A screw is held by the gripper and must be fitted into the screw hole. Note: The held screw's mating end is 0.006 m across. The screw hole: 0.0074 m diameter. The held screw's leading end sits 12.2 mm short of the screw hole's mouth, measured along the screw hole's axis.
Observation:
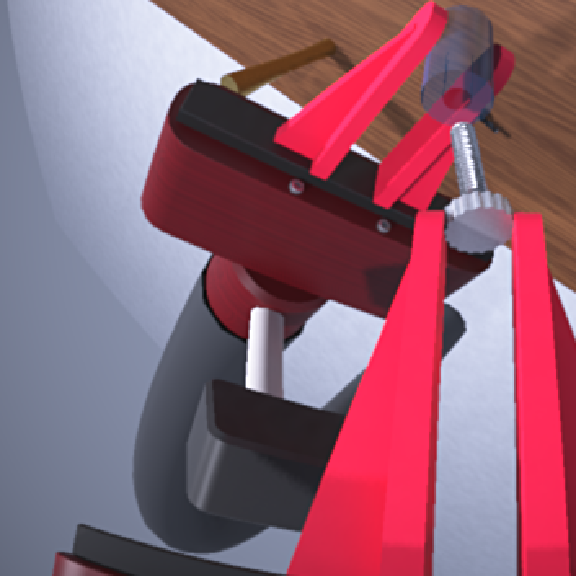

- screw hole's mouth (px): x=457, y=99
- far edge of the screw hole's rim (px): x=456, y=110
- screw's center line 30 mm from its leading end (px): x=480, y=230
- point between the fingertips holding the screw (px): x=479, y=222
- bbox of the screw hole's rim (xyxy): [442, 87, 471, 110]
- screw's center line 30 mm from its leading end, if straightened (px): x=458, y=235
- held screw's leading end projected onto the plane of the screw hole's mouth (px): x=464, y=98
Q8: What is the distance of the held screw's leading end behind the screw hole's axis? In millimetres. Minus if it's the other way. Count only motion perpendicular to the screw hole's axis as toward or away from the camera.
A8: -0.5
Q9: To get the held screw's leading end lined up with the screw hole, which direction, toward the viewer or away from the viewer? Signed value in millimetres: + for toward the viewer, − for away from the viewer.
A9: -0.5
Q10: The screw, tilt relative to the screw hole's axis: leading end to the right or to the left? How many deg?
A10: left, 8 degrees
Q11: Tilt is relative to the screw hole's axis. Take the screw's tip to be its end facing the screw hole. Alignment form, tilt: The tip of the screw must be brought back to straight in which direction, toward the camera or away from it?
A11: The tip must be brought back 3° toward the camera.
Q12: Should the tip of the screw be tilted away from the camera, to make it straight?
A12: No
